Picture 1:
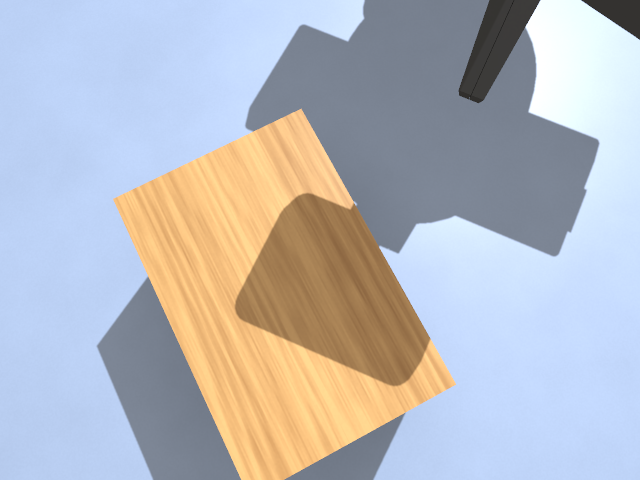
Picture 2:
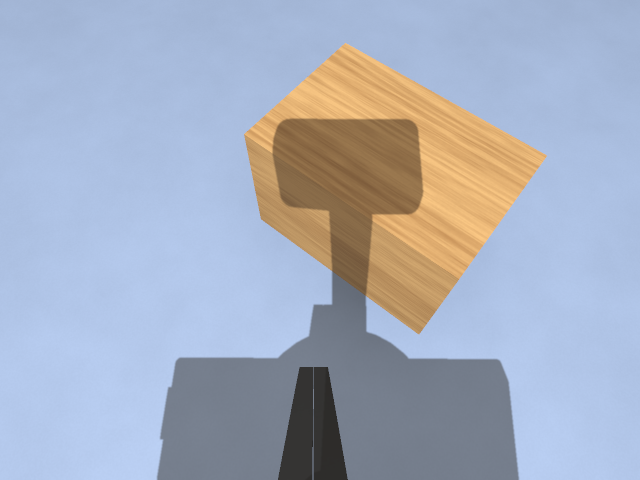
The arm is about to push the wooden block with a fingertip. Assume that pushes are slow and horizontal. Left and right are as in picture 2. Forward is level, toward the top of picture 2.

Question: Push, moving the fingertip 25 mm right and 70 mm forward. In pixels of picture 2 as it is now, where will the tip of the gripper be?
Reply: (380, 187)

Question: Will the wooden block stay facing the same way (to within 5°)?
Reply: Yes

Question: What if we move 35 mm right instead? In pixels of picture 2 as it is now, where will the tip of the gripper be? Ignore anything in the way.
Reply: (427, 381)

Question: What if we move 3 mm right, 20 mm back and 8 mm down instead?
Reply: (322, 452)

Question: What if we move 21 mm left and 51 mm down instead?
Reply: (262, 404)

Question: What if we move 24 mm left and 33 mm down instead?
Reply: (249, 397)

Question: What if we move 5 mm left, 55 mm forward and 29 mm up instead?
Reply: (299, 176)

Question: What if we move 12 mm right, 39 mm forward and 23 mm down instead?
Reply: (344, 288)

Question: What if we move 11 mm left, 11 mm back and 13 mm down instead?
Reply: (279, 424)

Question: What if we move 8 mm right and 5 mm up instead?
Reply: (340, 378)
